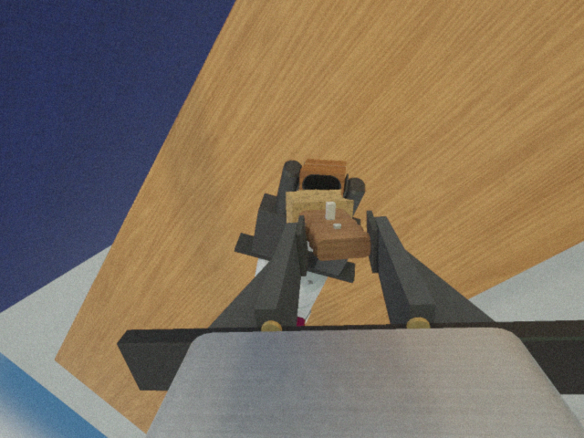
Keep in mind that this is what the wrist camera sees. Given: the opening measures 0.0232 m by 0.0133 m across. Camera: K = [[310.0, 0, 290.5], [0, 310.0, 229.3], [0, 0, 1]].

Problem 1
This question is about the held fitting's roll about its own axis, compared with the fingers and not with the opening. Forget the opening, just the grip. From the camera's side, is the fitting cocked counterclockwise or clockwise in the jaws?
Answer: clockwise

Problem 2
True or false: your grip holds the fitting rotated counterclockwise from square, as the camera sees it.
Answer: False

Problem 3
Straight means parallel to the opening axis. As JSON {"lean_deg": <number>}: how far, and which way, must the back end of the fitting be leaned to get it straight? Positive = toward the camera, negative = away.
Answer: {"lean_deg": -9.5}

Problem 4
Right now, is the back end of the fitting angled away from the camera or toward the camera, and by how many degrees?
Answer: Toward the camera, 9.5 degrees

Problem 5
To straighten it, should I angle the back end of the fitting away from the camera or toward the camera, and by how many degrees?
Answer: Away from the camera, 9.5 degrees

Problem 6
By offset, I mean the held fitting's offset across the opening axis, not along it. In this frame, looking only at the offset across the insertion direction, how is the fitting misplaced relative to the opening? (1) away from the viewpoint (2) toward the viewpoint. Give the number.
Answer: 1

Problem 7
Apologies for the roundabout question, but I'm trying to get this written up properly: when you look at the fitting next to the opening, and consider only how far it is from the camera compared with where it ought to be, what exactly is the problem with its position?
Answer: It's too far from the camera

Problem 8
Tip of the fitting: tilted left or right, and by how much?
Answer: Left by 17.7°

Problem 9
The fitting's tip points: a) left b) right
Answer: a

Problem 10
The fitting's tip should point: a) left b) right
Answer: b

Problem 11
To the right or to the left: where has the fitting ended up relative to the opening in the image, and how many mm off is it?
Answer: To the left, 5.6 mm

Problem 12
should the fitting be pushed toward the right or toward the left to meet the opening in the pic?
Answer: toward the right
